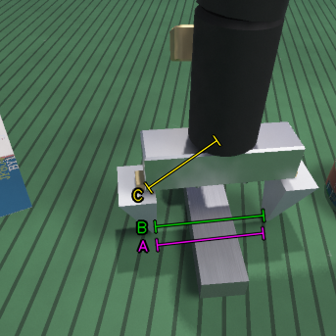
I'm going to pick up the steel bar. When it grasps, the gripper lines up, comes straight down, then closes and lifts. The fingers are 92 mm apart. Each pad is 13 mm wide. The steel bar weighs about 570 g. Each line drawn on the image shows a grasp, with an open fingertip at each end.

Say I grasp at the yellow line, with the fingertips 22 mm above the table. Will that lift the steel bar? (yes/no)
no
